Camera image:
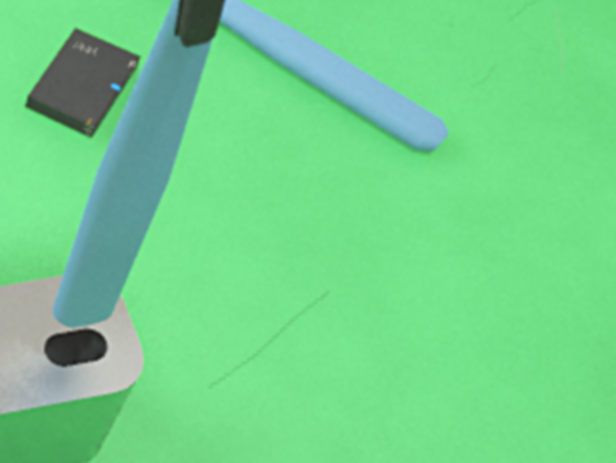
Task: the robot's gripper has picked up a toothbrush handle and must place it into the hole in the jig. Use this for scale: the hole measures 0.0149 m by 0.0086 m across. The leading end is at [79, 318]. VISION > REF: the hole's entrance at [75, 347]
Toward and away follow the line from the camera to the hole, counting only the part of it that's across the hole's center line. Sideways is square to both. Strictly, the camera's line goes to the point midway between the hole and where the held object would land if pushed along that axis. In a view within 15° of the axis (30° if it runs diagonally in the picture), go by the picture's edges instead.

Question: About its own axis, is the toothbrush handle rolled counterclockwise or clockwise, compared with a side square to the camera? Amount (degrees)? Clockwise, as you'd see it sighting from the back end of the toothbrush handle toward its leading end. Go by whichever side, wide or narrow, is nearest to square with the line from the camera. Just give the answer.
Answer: 33.6 degrees counterclockwise

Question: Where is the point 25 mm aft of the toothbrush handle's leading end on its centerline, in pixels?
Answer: [101, 260]

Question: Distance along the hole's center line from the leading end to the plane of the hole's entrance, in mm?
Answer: 13 mm

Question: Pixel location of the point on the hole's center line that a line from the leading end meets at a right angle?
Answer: [86, 321]

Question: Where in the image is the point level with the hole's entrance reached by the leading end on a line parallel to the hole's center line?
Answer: [69, 344]

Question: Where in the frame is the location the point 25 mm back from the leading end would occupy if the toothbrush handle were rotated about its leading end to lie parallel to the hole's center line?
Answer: [101, 260]
